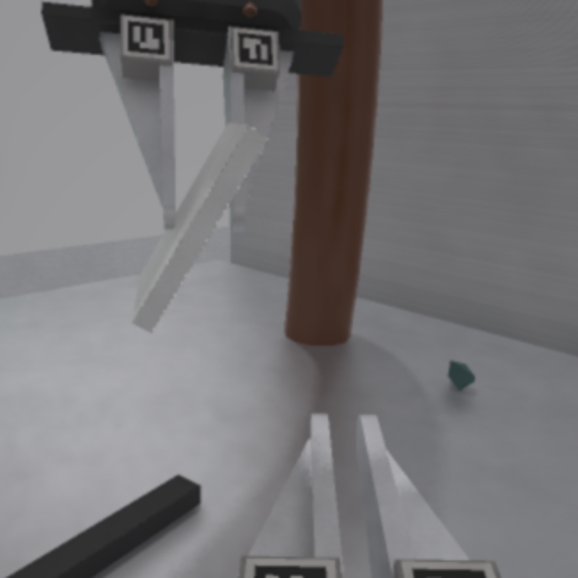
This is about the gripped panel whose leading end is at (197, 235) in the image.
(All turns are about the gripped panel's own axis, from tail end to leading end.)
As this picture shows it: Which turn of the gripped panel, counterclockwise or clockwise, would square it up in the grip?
Counterclockwise
